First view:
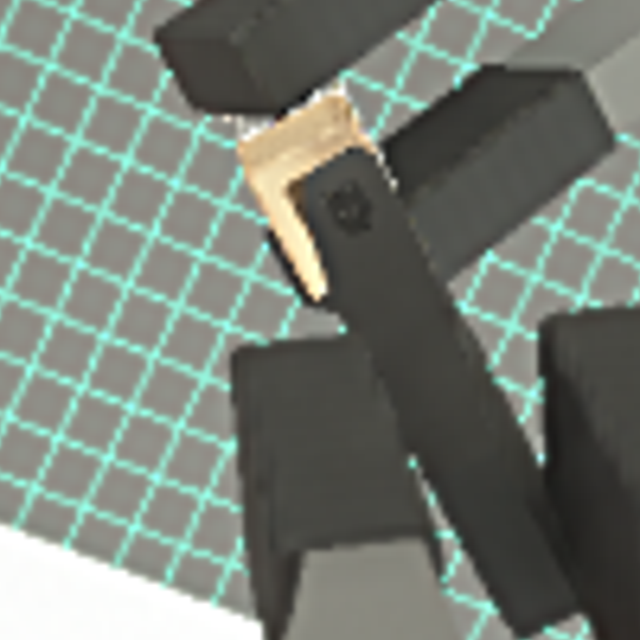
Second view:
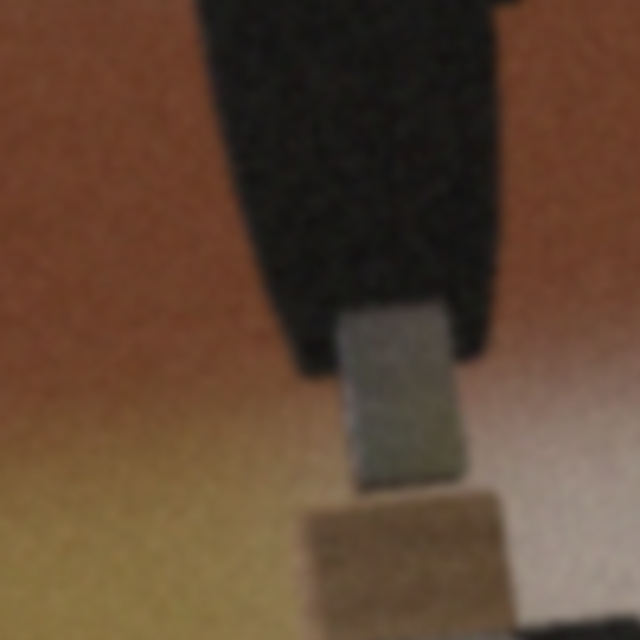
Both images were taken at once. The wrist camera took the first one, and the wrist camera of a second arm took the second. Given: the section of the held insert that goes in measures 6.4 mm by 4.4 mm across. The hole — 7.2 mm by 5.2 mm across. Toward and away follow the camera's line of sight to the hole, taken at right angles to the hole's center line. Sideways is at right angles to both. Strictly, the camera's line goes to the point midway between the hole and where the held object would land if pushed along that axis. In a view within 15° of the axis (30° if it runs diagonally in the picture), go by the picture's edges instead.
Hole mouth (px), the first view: [333, 210]
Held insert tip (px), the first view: [355, 188]
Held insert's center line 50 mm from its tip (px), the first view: [471, 464]
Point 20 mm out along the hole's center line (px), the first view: [369, 304]
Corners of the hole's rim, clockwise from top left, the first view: [280, 186], [342, 153], [386, 234], [325, 266]
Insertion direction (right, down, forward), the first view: [-0.04, -0.24, 0.97]
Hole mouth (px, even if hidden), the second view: [390, 509]
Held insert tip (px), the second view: [410, 484]
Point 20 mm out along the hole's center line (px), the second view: [343, 176]
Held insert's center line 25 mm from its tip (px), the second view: [351, 67]
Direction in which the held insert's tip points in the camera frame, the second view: [0.11, 0.96, -0.24]
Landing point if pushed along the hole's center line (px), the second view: [413, 501]
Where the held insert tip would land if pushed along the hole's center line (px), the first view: [354, 184]

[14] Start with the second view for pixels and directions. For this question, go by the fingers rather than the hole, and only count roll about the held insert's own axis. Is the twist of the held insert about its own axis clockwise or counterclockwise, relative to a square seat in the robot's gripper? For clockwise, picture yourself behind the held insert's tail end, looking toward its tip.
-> Counterclockwise

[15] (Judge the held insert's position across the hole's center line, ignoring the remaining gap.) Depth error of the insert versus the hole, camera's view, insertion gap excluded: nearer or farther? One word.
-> nearer

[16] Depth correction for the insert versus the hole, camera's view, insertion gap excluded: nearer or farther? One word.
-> farther

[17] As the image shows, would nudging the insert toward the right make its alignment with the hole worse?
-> Yes

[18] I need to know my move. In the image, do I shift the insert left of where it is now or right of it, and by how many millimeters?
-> Left of it, 1 mm
